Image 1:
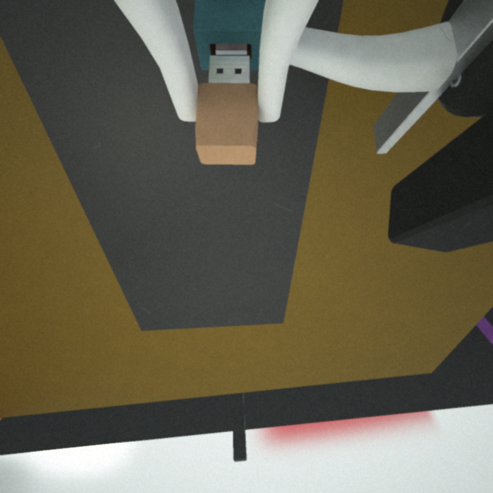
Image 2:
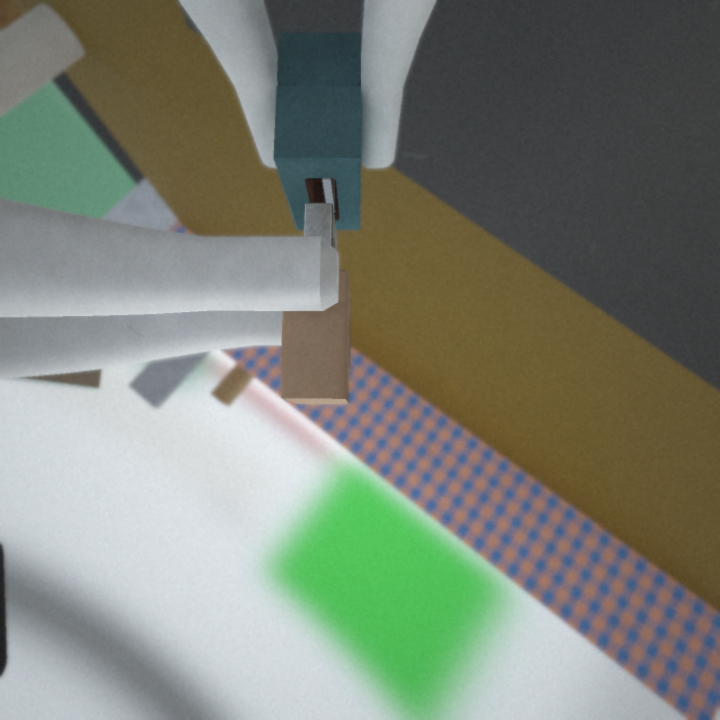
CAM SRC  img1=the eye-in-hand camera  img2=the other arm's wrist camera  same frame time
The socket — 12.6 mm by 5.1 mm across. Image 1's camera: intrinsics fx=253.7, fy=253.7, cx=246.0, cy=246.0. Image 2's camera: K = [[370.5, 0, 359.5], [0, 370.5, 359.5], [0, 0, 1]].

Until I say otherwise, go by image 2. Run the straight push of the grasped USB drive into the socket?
Yes. It's lined up and straight, so push it straight in.
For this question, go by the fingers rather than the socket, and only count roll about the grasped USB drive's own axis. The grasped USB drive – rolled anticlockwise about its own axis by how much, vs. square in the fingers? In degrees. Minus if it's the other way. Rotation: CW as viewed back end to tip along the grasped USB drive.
0
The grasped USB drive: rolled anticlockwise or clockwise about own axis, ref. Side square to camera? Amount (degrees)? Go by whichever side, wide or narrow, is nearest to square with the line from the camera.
6 degrees anticlockwise
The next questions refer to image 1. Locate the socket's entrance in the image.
x=231, y=52
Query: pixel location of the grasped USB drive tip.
x=230, y=62
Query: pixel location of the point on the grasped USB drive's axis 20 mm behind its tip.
x=228, y=119
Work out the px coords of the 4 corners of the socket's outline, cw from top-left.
x=209, y=43, x=251, y=43, x=251, y=59, x=211, y=59
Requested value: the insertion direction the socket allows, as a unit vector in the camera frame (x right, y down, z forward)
[0.01, -0.98, 0.21]
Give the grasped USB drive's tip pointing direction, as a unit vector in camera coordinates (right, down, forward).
[0.02, -0.98, 0.21]
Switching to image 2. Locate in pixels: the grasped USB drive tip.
x=322, y=222
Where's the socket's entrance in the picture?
x=323, y=201
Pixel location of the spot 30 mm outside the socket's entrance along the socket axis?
x=320, y=369
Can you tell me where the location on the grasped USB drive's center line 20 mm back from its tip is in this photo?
x=320, y=333
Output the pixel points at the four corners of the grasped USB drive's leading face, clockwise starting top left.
x=304, y=201, x=332, y=202, x=337, y=238, x=313, y=238
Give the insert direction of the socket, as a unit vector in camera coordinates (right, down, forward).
[0.00, -0.99, 0.17]
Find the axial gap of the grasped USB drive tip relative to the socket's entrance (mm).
4
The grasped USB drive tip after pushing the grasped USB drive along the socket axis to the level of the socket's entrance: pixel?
x=322, y=201
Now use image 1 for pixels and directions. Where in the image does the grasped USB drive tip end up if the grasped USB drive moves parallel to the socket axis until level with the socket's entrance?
x=230, y=51
